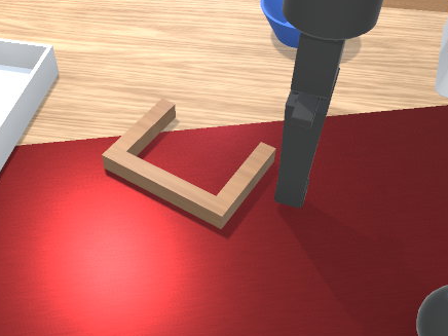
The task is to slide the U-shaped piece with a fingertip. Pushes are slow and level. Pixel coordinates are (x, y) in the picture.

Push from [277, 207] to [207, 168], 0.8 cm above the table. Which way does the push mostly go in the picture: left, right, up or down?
left

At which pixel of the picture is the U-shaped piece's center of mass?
[181, 167]

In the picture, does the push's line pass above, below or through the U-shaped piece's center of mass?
Above it

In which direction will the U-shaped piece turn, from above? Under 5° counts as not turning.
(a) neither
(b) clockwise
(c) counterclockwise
c
